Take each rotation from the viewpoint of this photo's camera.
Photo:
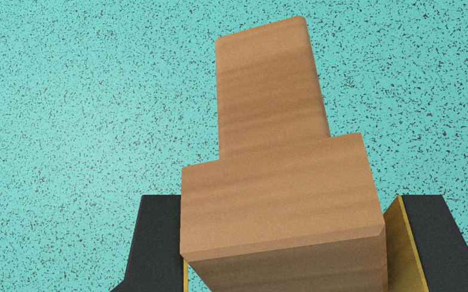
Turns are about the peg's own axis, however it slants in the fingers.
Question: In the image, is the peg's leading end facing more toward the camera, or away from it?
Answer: Away
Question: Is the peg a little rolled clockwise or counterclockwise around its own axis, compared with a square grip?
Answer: Counterclockwise
